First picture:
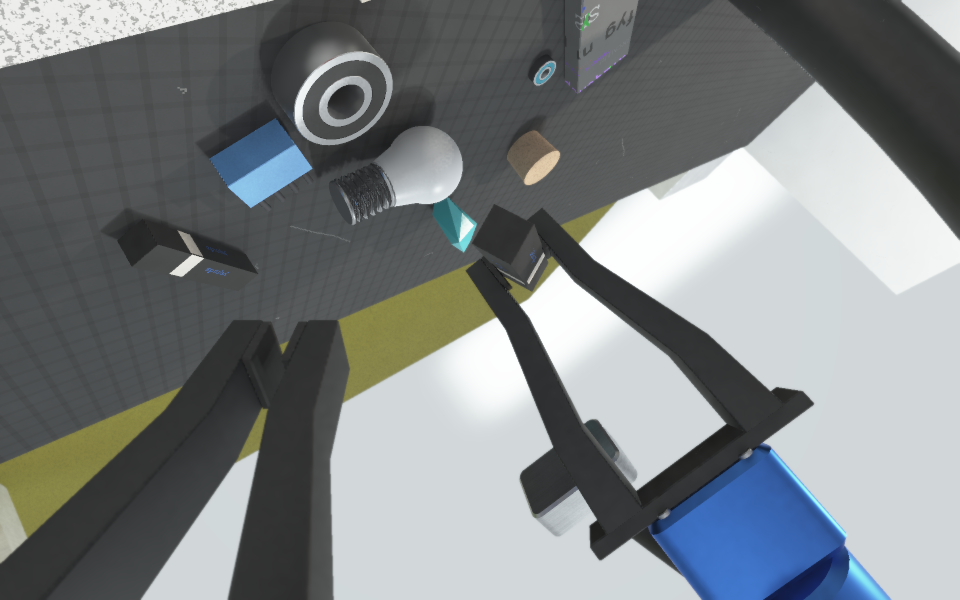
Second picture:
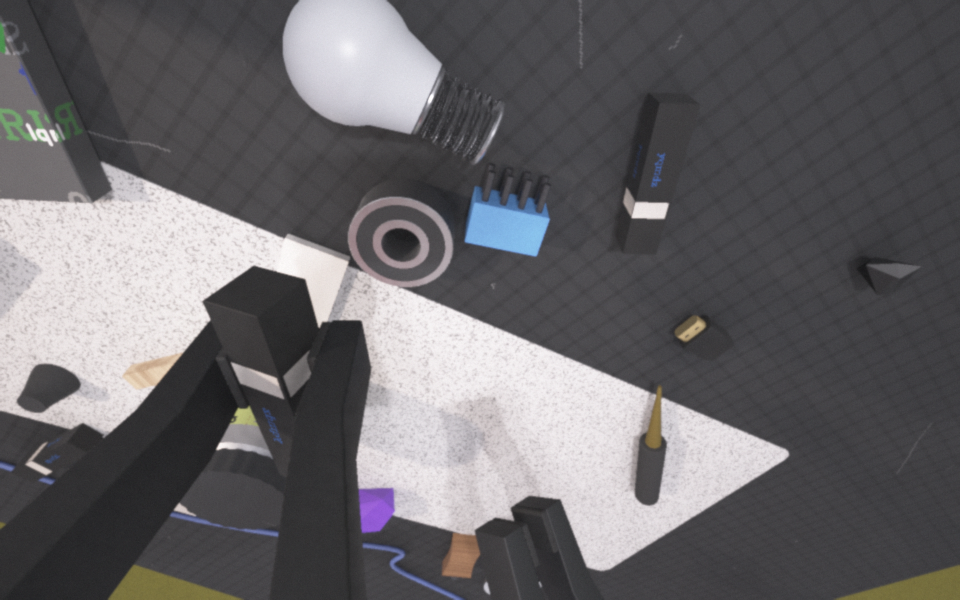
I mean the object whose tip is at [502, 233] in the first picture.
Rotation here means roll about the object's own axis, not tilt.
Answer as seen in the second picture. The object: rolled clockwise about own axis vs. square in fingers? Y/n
Yes

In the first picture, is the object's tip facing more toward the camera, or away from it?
Toward

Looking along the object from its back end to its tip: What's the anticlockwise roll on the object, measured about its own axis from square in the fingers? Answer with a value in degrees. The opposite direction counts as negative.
-22

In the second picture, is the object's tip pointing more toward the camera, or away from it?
Away

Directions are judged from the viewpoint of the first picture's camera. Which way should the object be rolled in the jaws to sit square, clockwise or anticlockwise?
Clockwise
